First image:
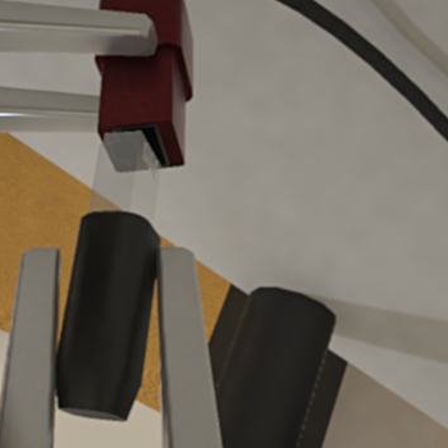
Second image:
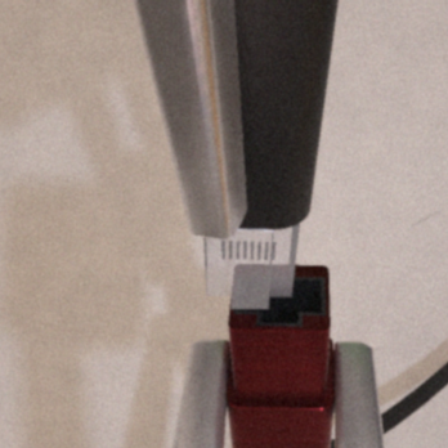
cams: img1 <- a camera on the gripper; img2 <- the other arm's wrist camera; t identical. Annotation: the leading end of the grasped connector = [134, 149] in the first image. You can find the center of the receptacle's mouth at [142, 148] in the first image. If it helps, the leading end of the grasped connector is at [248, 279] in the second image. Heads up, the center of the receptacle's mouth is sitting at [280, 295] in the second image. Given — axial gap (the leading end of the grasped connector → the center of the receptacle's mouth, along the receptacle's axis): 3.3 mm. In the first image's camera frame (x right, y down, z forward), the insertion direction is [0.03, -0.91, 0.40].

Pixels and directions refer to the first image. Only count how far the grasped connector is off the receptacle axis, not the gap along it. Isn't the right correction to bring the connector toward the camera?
No

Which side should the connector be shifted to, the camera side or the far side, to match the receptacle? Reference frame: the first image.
The far side, 4.2 mm.

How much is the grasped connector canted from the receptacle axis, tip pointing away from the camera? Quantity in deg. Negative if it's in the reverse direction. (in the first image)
-6

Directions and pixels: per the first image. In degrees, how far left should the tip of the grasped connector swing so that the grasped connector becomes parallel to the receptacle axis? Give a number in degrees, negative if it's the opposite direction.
6

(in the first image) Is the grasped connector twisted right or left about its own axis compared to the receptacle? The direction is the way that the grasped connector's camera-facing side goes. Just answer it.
left

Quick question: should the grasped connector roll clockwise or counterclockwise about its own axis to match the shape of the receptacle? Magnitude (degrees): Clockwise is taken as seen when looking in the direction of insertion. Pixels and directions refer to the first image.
clockwise, 4°

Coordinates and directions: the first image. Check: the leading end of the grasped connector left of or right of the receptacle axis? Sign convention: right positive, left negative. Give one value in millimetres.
-1.5

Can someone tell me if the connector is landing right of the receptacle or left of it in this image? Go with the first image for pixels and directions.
It's landing left of it.
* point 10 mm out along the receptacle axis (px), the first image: [140, 194]
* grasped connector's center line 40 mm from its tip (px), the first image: [99, 374]
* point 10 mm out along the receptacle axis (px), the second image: [279, 239]
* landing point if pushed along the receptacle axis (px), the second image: [249, 296]
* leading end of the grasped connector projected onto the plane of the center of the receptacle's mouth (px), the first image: [134, 133]
